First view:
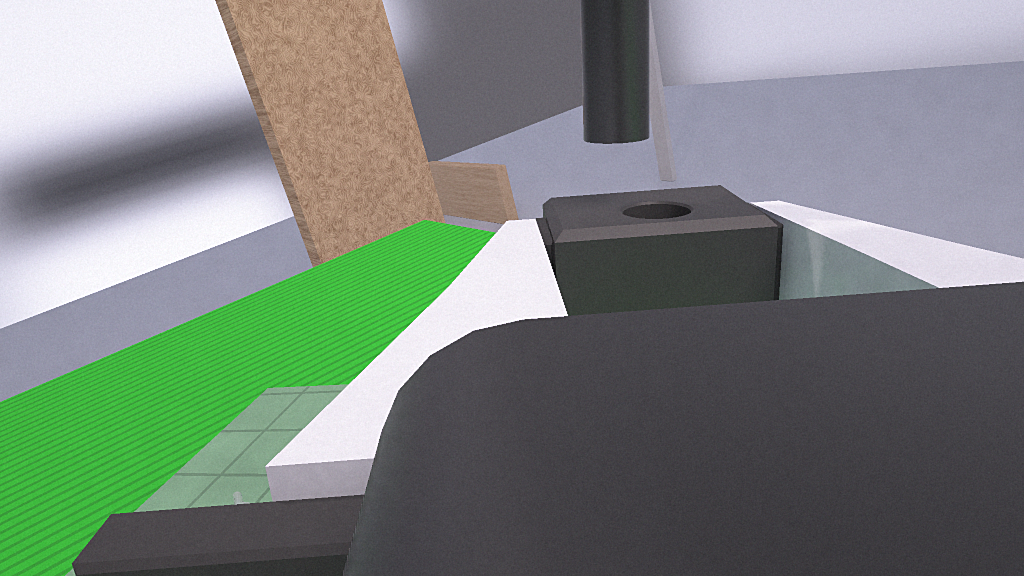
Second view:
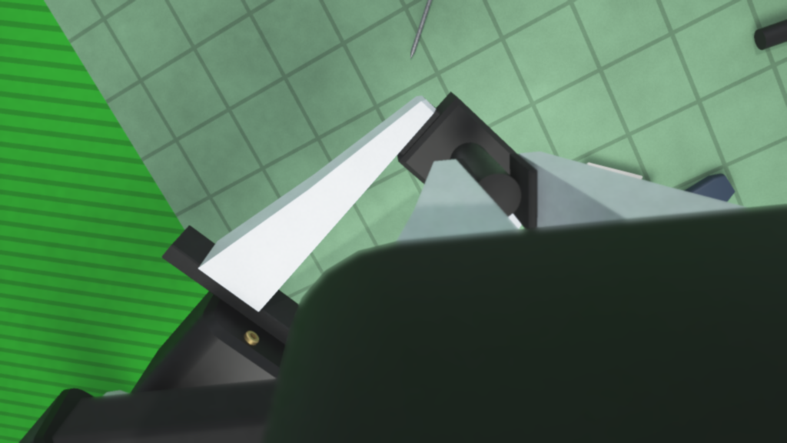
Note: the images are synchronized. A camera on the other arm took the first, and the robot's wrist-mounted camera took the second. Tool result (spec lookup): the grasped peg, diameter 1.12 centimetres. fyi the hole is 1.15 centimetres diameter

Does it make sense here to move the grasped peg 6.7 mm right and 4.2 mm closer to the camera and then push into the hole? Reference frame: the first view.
Yes. It's already straight, so go ahead.
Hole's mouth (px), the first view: (656, 209)
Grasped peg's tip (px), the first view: (616, 138)
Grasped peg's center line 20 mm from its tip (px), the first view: (614, 14)
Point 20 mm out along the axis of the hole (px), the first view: (656, 88)
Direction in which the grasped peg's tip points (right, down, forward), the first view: [0.06, 0.94, 0.34]
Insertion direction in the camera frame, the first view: [0.07, 0.94, 0.35]
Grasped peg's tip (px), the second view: (469, 161)
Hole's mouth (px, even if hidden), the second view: (463, 177)
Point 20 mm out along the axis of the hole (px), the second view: (475, 196)
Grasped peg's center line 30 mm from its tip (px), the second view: (491, 191)
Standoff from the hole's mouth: 11.7 mm
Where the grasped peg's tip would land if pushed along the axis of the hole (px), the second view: (462, 152)
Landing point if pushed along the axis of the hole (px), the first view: (617, 204)
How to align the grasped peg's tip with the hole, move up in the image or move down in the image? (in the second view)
Down
